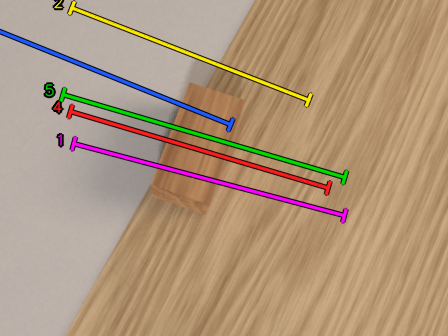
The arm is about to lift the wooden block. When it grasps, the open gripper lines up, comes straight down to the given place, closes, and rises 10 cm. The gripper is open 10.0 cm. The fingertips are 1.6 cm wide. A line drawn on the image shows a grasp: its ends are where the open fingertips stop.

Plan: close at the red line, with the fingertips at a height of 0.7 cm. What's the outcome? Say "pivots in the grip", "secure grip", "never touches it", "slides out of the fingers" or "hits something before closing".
secure grip
